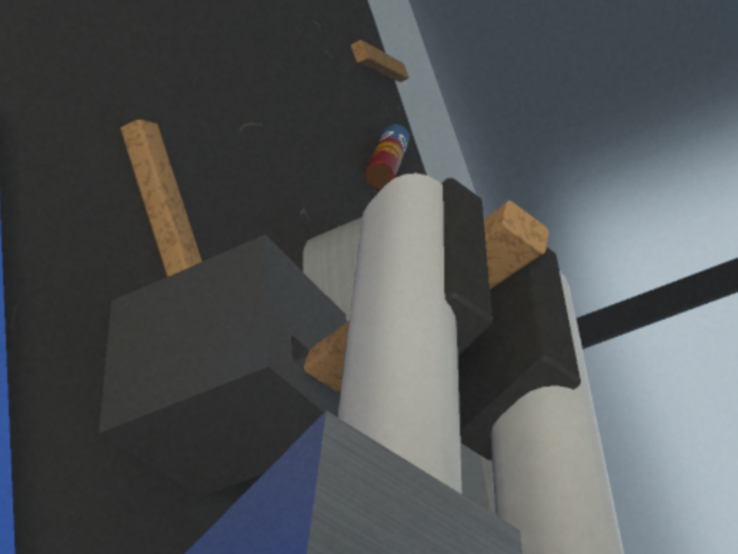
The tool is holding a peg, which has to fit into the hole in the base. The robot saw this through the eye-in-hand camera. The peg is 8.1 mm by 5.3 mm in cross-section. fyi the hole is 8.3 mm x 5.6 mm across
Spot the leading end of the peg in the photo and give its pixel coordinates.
(325, 369)

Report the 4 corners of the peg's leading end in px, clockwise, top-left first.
(311, 345), (348, 369), (340, 393), (302, 369)

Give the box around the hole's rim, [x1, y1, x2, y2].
[291, 333, 316, 381]

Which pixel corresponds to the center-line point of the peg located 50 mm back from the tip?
(511, 236)

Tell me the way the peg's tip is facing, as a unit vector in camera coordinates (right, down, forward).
[-0.60, 0.48, 0.64]

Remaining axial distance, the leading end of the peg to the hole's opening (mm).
4.2 mm

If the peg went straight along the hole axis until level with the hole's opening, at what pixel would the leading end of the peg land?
(304, 377)

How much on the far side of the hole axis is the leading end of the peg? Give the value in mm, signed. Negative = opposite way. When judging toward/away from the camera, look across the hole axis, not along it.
-2.6

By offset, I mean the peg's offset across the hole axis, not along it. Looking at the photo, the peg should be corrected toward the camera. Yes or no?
No

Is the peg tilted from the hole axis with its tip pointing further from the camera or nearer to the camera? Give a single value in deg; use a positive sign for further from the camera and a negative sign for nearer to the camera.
27

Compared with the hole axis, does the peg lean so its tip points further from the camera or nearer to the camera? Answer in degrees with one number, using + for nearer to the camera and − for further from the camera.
-27

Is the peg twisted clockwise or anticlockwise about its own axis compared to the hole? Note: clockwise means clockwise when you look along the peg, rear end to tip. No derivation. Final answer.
clockwise

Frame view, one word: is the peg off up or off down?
down

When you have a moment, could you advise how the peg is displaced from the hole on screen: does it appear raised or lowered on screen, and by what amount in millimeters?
Lowered, 3.3 mm
